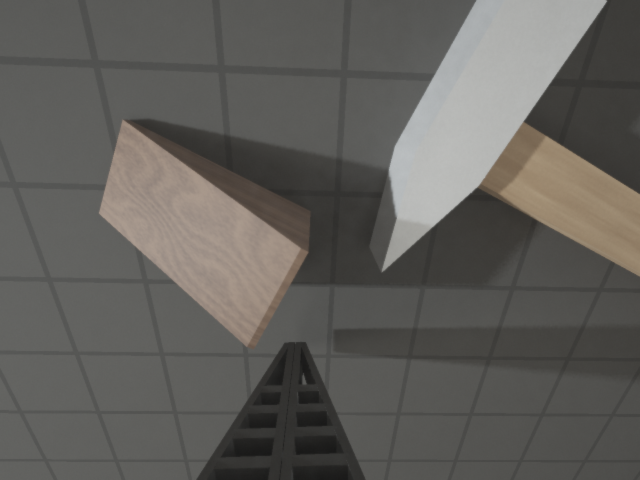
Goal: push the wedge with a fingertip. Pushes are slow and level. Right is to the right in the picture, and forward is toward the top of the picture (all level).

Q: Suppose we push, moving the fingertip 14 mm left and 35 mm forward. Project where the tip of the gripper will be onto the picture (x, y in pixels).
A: [252, 276]

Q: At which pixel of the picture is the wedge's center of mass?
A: [222, 234]

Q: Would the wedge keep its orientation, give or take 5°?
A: Yes.
